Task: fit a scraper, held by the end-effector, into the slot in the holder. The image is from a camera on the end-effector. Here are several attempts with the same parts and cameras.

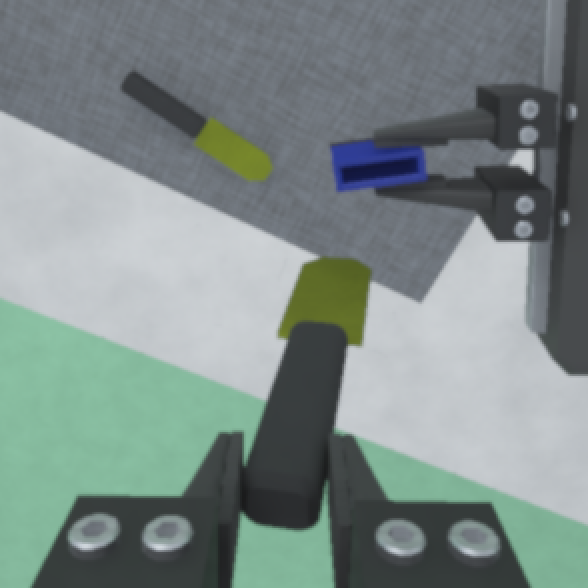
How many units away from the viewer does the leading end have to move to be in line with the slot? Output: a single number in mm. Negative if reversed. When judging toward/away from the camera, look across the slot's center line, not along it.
-21.8
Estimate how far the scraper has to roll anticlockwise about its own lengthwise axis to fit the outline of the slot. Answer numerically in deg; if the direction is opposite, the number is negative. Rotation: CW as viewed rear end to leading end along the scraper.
10
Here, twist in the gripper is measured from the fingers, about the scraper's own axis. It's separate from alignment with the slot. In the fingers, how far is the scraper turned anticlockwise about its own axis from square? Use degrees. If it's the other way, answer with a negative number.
0
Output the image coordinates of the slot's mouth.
[380, 171]
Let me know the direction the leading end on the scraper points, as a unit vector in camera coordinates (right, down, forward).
[0.16, -0.33, 0.93]

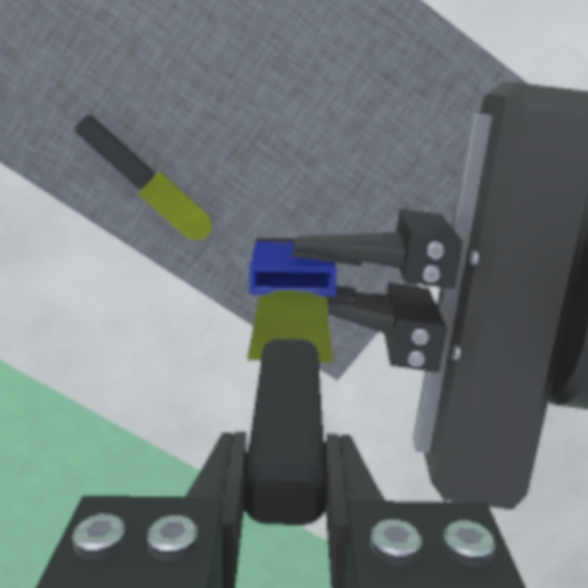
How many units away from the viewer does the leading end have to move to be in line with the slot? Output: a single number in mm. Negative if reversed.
-0.6
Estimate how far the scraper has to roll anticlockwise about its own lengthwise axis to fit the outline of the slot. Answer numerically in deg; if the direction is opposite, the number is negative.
0
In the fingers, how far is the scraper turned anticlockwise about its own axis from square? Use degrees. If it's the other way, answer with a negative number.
0
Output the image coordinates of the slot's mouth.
[292, 280]
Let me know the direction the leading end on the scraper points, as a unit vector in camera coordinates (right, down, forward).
[0.01, -0.21, 0.98]

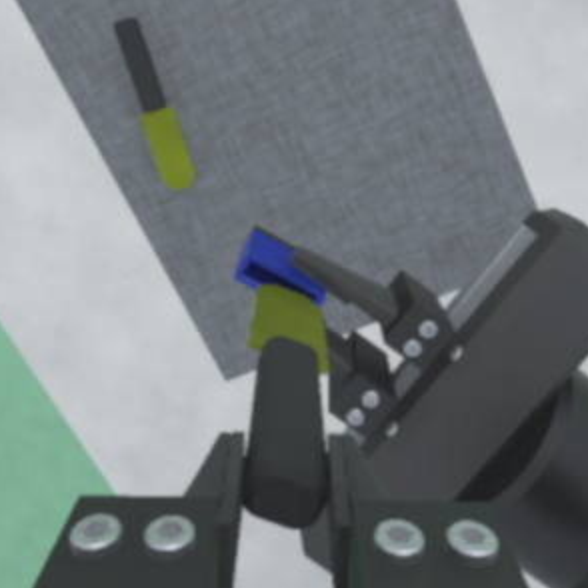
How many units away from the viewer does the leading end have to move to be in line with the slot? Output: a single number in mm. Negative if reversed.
-1.5
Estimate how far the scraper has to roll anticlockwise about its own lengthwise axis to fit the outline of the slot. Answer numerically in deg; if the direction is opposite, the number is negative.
-9
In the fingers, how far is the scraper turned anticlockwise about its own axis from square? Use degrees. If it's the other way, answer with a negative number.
-21
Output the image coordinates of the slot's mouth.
[280, 286]
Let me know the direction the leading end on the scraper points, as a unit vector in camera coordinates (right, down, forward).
[0.00, -0.21, 0.98]

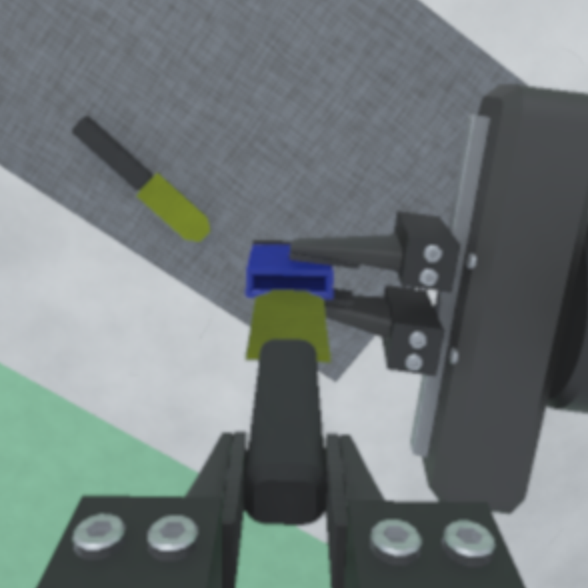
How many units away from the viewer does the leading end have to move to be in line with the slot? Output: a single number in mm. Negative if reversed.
0.0
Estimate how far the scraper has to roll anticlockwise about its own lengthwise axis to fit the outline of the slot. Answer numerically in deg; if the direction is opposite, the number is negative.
0
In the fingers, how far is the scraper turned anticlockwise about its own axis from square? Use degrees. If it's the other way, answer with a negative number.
0
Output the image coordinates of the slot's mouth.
[289, 284]
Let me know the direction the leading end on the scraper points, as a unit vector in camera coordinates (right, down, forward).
[0.00, -0.21, 0.98]

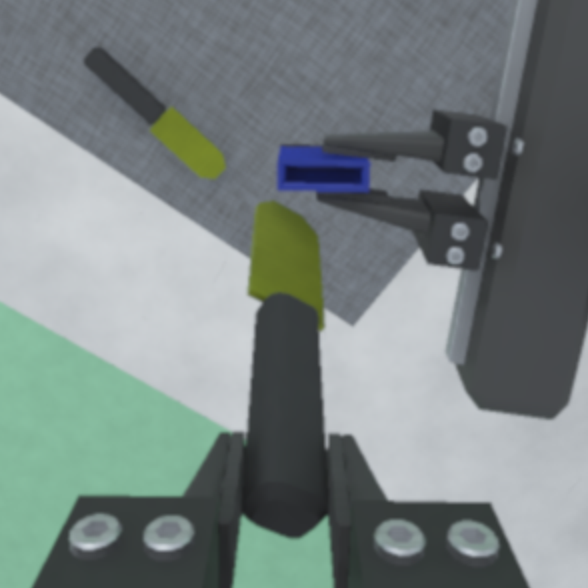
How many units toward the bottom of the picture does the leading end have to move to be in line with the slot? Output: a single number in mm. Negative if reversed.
-8.8
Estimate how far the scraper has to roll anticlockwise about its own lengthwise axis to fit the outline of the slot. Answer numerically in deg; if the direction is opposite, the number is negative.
31
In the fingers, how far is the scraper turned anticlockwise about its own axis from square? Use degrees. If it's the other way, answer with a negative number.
-31
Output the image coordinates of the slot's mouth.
[323, 175]
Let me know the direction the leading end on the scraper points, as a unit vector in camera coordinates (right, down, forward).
[0.00, -0.50, 0.87]

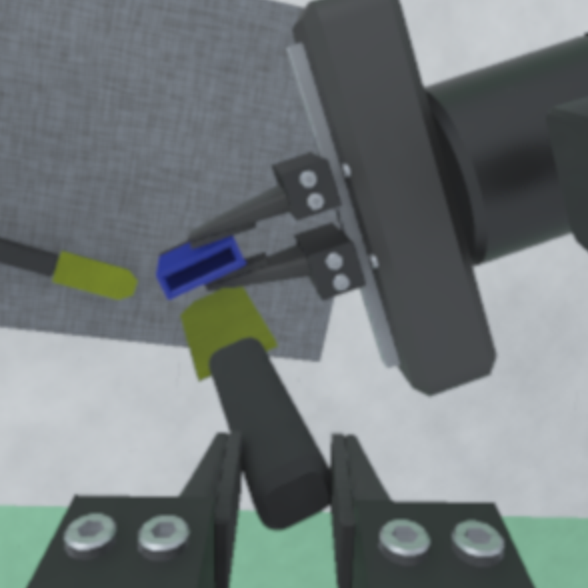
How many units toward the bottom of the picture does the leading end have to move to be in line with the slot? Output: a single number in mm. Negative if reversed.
-5.0
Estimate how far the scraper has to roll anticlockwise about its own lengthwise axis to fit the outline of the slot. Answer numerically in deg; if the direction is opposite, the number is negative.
3
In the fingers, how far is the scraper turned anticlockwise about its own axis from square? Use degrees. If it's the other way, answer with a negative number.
21
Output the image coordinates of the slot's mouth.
[201, 269]
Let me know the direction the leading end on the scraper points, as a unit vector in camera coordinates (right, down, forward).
[-0.26, -0.20, 0.94]

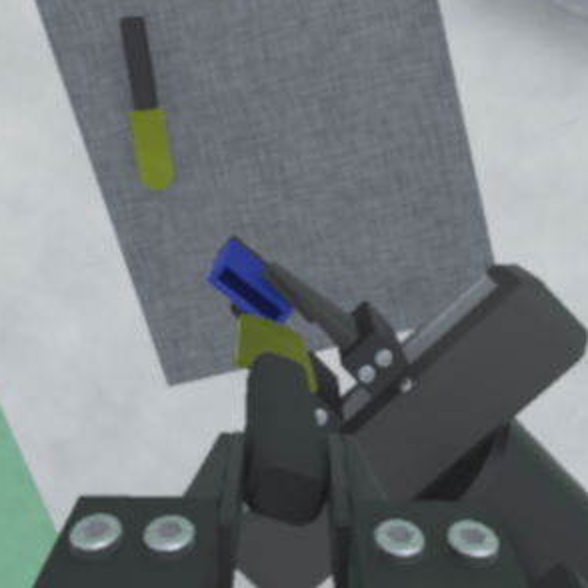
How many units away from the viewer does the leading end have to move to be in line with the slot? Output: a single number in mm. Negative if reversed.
-5.8
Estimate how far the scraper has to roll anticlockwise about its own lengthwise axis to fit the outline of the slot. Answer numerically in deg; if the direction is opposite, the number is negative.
-19
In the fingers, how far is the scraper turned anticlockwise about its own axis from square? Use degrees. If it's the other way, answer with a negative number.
-20
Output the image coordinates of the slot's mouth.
[250, 296]
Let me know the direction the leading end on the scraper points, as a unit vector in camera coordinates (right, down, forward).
[-0.06, -0.10, 0.99]

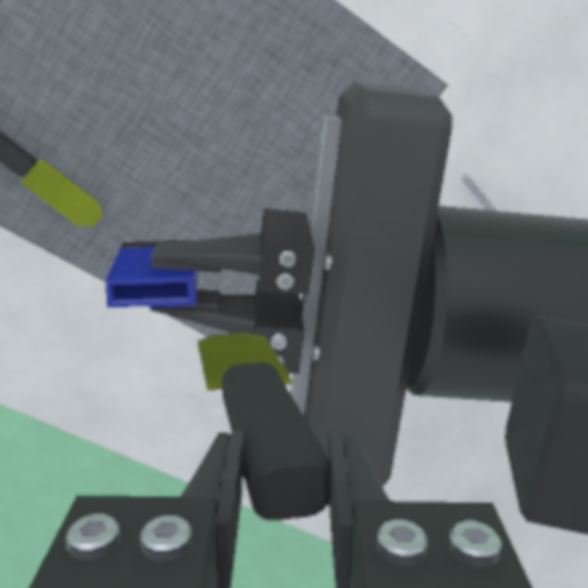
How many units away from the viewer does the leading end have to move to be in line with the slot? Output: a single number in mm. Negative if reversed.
-6.9
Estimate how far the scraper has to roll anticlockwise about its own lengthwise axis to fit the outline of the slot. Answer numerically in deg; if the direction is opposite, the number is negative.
1
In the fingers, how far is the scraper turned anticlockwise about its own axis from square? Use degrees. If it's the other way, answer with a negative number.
2
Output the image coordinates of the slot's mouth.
[150, 292]
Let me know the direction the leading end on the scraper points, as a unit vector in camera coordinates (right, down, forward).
[-0.20, -0.06, 0.98]
